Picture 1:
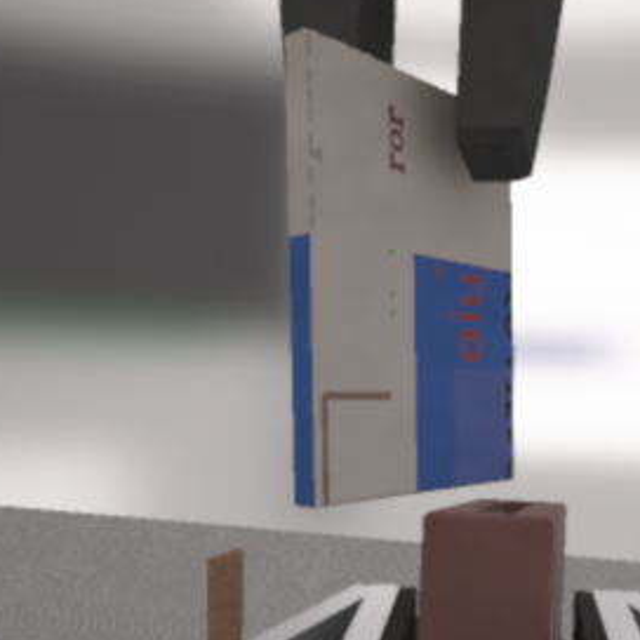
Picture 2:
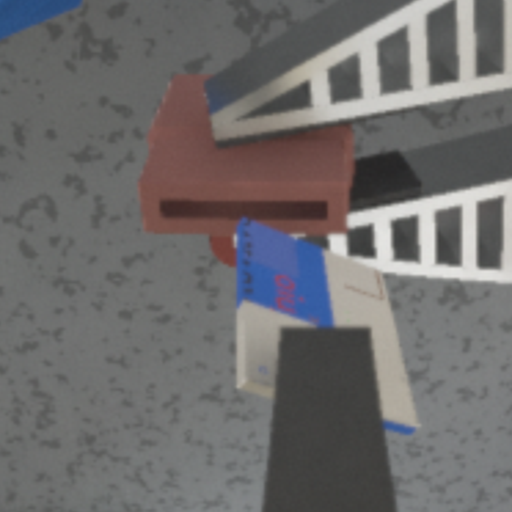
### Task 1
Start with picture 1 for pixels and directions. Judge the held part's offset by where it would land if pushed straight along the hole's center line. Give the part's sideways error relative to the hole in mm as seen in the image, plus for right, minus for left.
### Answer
-7.6 mm

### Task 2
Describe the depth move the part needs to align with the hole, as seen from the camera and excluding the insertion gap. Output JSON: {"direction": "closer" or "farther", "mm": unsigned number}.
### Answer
{"direction": "farther", "mm": 9.2}

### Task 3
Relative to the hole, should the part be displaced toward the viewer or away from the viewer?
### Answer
Away from the viewer

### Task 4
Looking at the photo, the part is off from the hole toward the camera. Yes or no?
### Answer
Yes

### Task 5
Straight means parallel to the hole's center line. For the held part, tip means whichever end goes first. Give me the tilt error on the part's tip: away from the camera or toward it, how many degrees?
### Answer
Away from the camera, 4°

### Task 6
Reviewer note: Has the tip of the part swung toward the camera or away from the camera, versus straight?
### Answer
The tip has swung 4° away from the camera.

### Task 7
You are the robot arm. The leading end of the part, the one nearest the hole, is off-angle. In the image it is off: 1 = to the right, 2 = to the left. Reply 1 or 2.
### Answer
1
